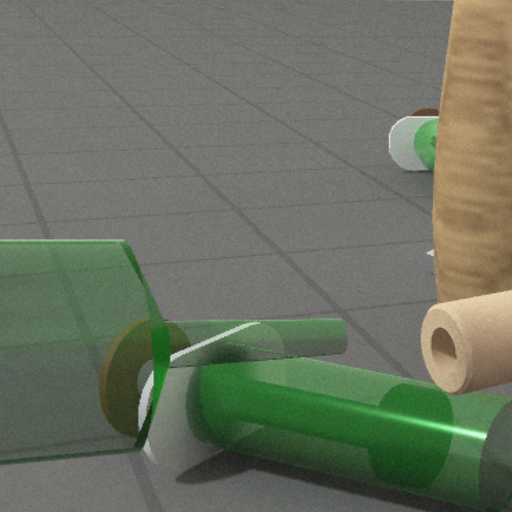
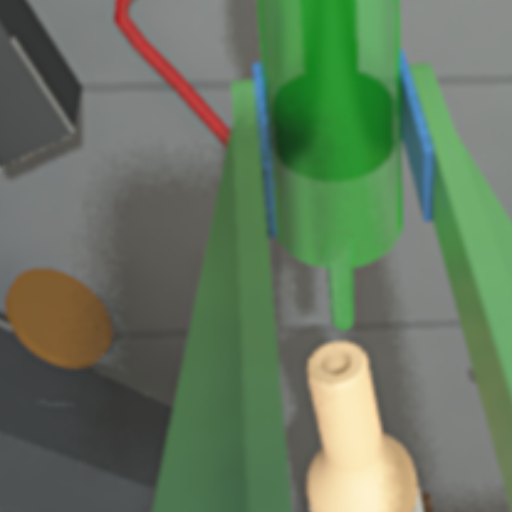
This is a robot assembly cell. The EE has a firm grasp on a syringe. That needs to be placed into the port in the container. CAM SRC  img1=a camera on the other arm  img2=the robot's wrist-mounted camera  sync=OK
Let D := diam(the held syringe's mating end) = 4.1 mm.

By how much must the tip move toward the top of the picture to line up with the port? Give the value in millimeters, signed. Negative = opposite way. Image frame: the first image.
-3.3

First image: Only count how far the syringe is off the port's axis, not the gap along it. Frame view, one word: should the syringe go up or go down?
down

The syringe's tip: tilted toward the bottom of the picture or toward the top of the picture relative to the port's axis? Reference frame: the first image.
down

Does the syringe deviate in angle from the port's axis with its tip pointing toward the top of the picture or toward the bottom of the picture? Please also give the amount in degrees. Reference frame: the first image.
down, 8 degrees

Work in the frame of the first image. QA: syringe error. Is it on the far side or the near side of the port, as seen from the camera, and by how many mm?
Far side, 1.1 mm

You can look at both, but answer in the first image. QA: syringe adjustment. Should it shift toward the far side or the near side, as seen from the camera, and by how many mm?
Near side, 1.1 mm

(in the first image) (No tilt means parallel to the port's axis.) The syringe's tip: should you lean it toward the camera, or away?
away

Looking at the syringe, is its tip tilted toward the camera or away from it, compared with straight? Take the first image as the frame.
toward
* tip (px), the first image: [341, 336]
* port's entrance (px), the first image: [443, 350]
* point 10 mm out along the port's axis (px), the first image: [350, 370]
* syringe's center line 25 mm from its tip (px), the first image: [45, 350]
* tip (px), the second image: [342, 320]
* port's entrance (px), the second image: [336, 362]
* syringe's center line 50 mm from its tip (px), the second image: [329, 29]
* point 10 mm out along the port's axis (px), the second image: [325, 309]
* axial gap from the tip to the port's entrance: 9.7 mm
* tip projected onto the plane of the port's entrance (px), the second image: [353, 372]
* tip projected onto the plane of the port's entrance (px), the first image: [430, 319]

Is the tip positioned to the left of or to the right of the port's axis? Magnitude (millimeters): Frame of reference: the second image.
right, 2.1 mm

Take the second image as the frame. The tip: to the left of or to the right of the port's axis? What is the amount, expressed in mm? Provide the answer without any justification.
right, 2.1 mm

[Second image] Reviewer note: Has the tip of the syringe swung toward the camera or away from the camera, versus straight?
The tip has swung 6° away from the camera.

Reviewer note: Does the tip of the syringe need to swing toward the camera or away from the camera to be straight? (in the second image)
The tip needs to swing 6° toward the camera.
